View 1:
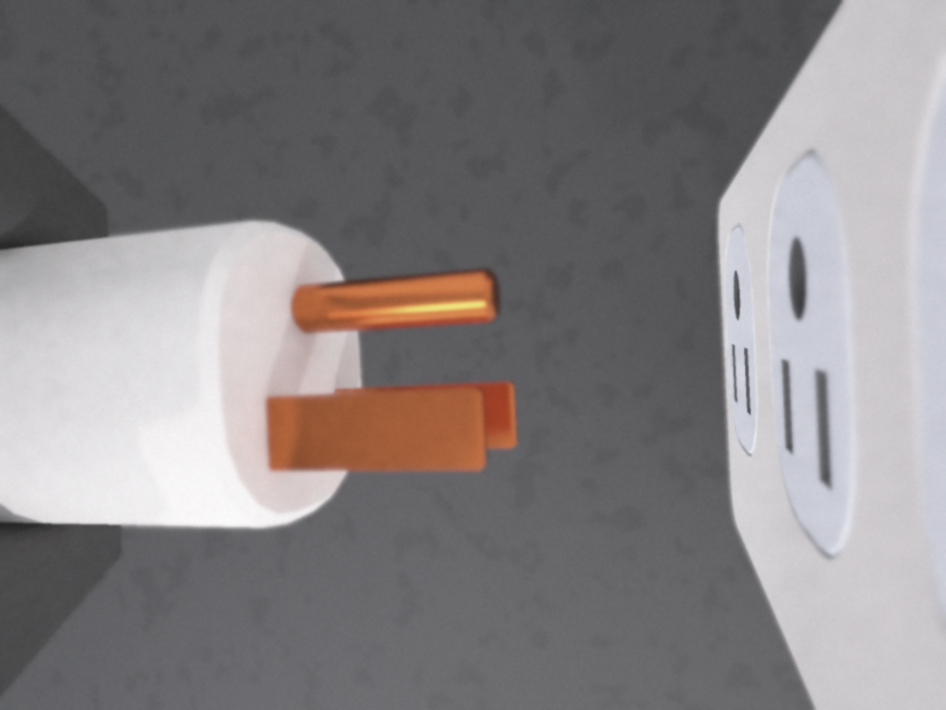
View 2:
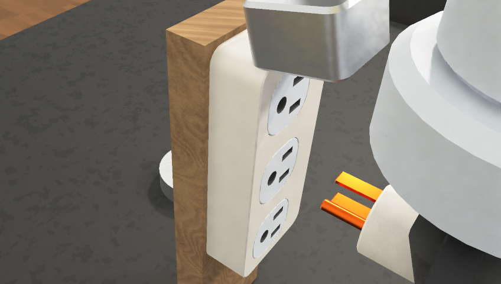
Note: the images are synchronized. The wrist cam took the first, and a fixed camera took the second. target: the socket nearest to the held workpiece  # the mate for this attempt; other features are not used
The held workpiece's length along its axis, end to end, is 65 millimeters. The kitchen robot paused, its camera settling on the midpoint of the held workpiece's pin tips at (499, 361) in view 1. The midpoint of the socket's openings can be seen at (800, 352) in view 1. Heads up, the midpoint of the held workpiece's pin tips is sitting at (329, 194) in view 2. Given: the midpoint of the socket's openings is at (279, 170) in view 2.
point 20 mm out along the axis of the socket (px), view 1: (552, 363)
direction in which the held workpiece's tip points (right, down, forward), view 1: [0.97, -0.05, -0.26]
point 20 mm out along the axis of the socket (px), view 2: (320, 192)
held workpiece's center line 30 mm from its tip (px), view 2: (399, 230)
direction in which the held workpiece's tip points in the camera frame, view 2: [-0.82, -0.41, 0.41]
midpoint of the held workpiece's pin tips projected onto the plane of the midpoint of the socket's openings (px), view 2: (279, 168)
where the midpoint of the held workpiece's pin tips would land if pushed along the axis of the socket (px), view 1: (804, 346)

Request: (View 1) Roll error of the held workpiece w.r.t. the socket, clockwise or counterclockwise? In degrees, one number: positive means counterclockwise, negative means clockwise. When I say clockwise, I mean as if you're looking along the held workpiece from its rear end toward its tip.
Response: 3

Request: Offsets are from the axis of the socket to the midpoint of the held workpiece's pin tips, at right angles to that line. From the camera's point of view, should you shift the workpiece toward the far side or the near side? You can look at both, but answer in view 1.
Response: The far side

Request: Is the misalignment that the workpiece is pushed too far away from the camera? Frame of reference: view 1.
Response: No

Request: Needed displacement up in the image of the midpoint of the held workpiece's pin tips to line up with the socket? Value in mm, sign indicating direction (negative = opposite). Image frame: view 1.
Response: 0

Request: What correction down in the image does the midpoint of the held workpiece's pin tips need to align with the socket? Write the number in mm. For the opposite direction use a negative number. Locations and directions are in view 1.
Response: 0

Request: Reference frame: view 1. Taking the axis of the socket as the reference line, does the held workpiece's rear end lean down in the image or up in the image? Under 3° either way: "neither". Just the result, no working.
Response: neither
